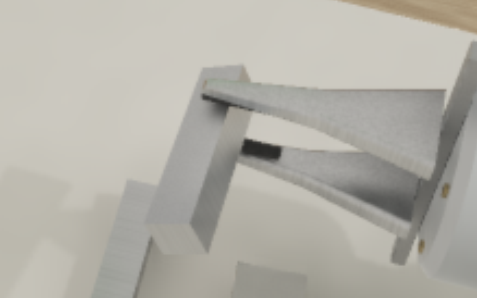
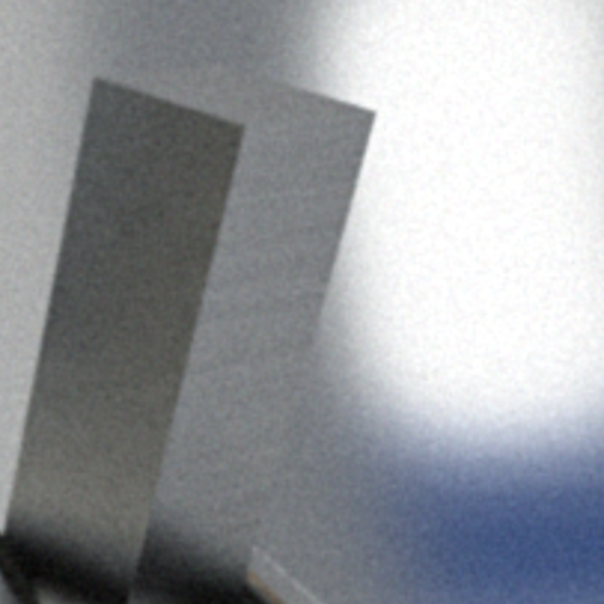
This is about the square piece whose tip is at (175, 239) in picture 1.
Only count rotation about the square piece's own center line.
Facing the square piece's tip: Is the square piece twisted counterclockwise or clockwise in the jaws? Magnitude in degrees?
24 deg counterclockwise

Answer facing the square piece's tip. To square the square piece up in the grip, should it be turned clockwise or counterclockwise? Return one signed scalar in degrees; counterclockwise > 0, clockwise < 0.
-24

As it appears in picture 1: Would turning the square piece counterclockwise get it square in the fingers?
no

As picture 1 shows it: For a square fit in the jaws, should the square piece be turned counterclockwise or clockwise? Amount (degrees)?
24 deg clockwise
